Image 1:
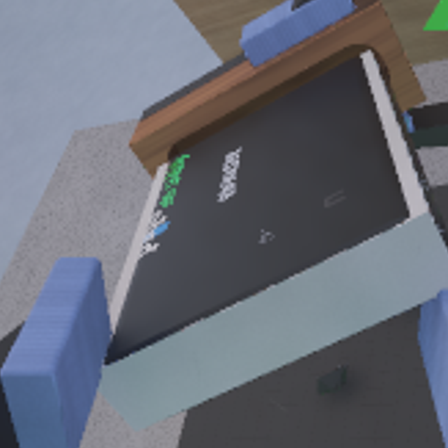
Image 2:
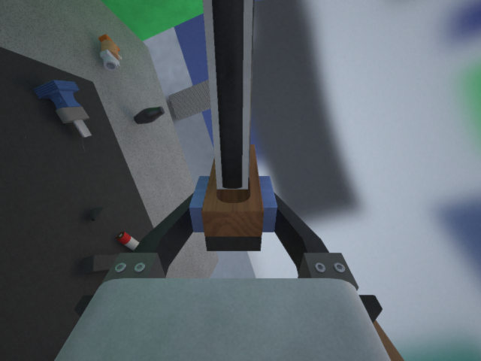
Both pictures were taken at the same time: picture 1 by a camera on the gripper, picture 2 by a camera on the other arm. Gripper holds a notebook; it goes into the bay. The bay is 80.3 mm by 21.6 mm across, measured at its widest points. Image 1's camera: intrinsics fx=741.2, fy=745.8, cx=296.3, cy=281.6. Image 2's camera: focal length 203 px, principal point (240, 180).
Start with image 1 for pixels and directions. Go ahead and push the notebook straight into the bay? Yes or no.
Yes. It's lined up and straight, so push it straight in.
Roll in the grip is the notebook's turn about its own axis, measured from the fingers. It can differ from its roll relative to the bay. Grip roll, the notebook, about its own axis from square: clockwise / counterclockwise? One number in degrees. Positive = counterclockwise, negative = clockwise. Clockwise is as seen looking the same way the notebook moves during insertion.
29
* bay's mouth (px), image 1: (275, 123)
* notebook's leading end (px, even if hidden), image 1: (275, 133)
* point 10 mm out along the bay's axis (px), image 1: (275, 134)
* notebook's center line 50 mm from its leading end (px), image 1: (273, 203)
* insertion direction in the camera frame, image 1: [-0.02, -0.54, 0.84]
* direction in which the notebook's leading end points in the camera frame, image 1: [-0.01, -0.54, 0.84]
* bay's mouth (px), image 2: (234, 169)
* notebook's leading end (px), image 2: (234, 158)
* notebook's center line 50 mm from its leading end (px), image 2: (232, 83)
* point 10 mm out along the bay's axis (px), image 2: (234, 157)
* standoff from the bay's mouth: 8.8 mm
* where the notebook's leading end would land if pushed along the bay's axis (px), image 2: (234, 169)
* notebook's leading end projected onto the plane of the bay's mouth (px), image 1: (275, 123)
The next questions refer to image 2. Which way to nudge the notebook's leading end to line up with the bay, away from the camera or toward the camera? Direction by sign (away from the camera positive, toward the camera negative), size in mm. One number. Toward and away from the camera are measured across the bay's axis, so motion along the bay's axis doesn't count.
0.0
